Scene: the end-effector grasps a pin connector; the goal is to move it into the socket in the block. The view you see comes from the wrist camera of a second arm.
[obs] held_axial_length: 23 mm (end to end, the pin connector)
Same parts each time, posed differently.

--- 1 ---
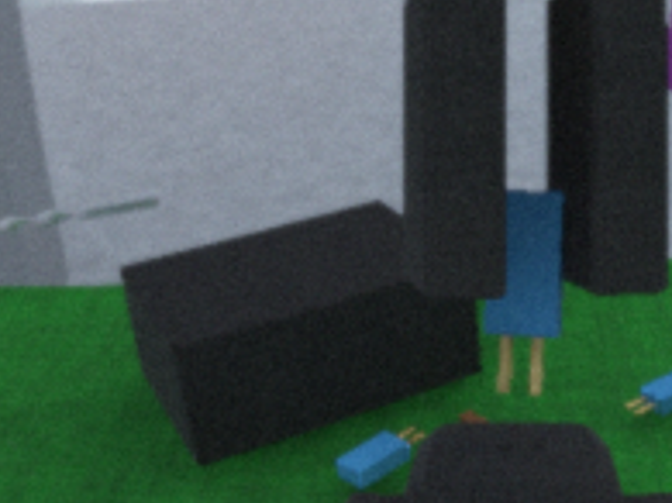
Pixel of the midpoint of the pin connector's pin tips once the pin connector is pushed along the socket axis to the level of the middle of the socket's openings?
(519, 453)

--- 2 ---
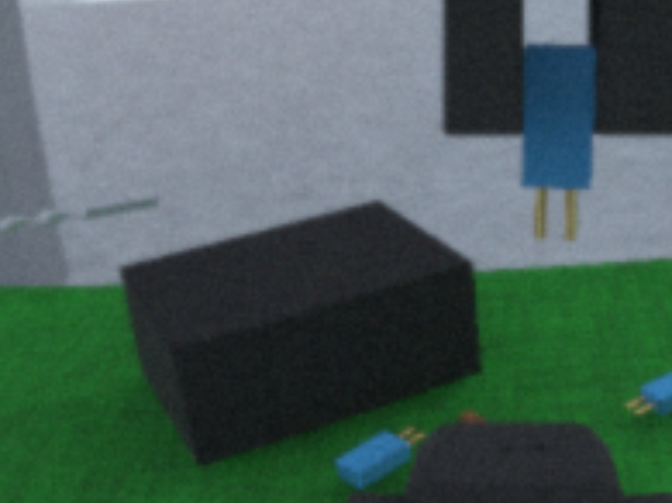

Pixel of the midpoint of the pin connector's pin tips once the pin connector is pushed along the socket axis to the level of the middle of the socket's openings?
(554, 436)

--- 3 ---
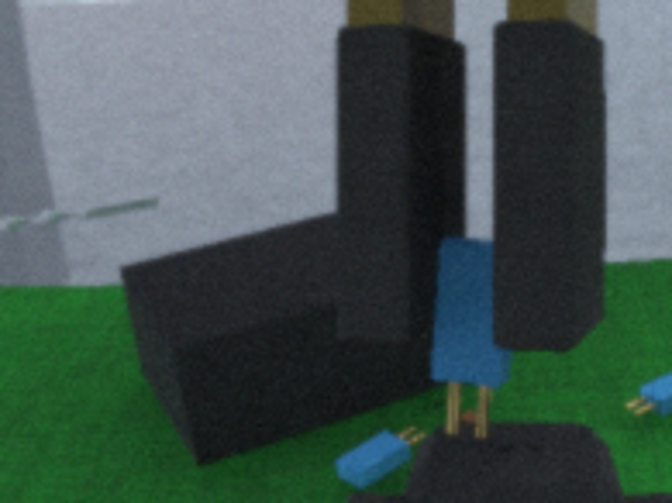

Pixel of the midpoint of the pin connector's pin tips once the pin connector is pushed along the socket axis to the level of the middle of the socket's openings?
(467, 445)

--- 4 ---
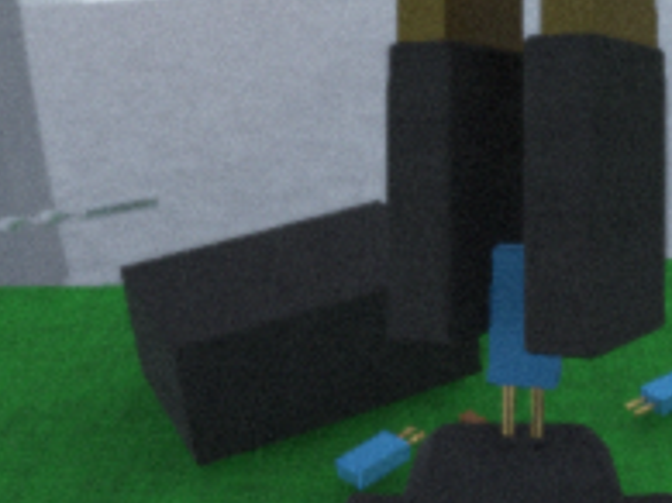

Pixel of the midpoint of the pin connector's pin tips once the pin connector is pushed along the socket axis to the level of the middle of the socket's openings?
(522, 436)

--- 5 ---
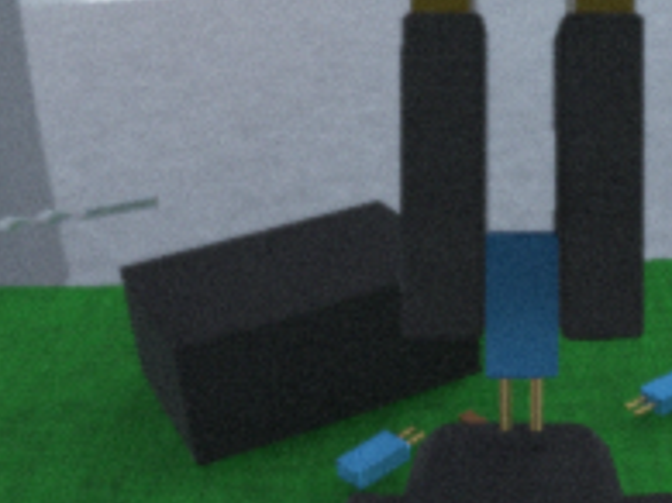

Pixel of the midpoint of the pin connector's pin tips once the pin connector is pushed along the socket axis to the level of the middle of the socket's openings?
(521, 447)

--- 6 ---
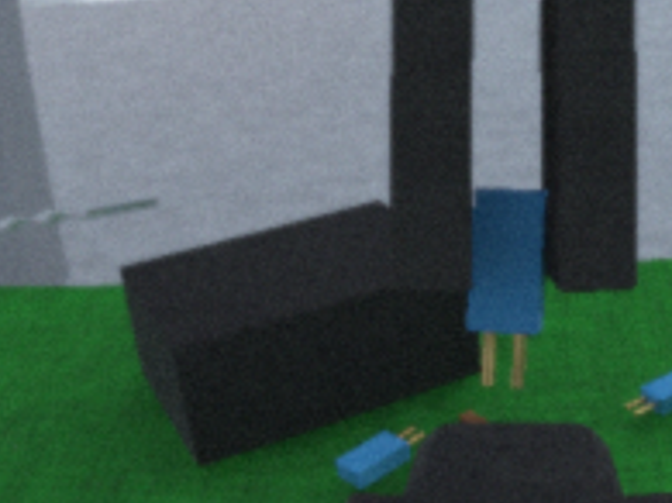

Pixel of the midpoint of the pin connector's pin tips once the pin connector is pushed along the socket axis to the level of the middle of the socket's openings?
(502, 444)

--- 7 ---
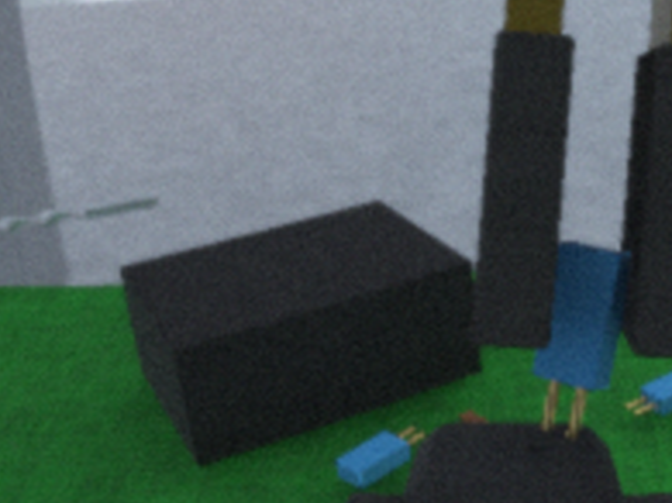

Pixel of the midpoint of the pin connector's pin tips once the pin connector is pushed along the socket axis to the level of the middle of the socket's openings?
(559, 437)

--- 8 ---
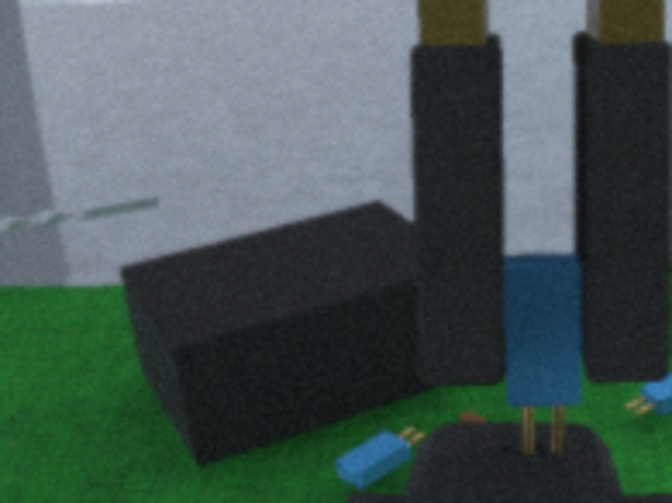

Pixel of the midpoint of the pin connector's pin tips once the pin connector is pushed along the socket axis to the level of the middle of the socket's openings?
(543, 453)
